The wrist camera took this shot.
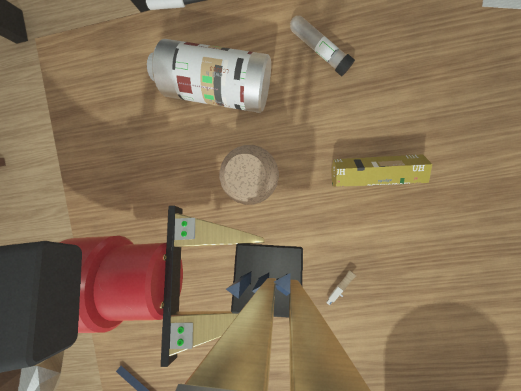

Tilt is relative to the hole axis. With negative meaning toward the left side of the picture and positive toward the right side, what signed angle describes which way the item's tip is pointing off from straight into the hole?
+2°
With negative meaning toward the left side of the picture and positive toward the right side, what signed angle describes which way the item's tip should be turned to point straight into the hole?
-2°
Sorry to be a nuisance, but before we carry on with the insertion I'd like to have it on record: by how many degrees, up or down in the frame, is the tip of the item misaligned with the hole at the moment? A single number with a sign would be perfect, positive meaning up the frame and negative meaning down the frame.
-10°
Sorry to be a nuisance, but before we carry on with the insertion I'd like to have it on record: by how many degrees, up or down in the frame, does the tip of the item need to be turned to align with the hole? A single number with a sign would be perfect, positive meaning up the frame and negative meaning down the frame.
+10°
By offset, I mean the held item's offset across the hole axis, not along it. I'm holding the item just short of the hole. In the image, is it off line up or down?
down
